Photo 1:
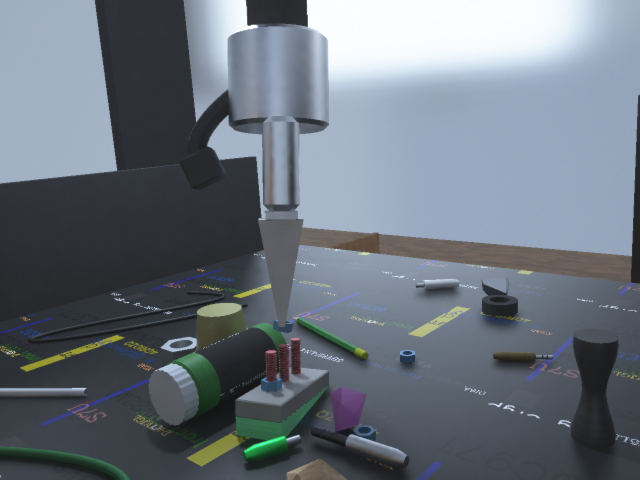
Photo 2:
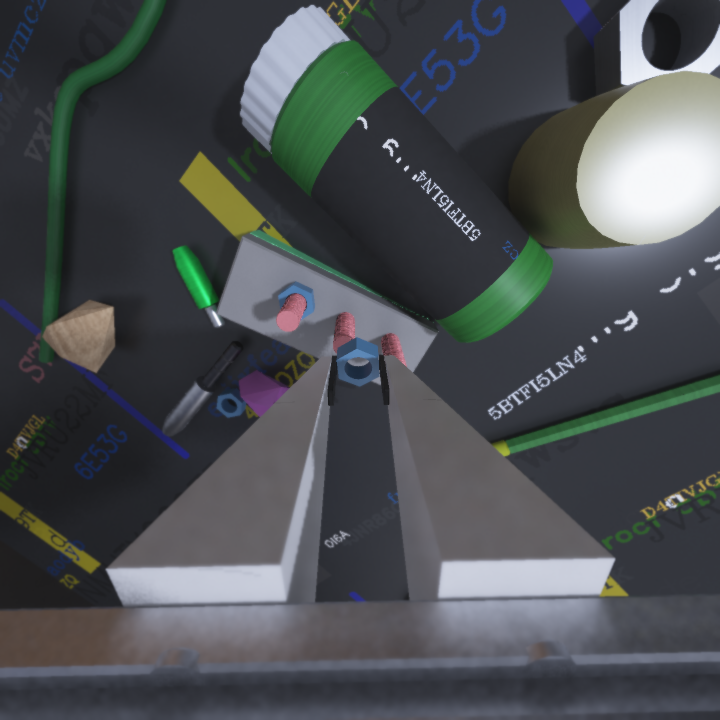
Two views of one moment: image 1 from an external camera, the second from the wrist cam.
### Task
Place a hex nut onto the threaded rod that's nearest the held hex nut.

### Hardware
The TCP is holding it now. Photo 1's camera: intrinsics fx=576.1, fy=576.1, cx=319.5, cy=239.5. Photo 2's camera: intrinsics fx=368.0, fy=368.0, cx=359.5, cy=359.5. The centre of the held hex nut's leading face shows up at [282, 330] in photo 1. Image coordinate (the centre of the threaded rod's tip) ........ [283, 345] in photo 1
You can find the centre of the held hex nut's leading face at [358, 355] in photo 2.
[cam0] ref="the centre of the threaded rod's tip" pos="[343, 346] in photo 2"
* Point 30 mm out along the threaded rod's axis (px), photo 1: [283, 305]
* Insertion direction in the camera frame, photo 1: [0.01, 1.00, 0.05]
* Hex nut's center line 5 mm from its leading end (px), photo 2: [358, 364]
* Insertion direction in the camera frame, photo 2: [-0.01, -0.43, 0.90]
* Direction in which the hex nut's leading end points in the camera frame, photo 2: [-0.01, -0.59, 0.81]
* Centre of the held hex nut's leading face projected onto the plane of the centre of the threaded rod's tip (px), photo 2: [358, 343]
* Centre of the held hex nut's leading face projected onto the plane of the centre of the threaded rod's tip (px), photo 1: [282, 343]
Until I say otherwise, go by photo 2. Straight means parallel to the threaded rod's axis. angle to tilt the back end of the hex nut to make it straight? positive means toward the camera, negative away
+11°
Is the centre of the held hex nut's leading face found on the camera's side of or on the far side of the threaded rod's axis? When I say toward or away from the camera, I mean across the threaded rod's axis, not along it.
Camera's side
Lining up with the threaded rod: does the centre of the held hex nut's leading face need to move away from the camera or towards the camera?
Away
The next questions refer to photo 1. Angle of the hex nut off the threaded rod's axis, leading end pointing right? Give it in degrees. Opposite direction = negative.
-11
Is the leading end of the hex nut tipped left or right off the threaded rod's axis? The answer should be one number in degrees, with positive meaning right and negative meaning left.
-11
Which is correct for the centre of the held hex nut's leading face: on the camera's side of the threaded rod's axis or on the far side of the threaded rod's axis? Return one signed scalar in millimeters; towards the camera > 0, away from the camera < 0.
-5
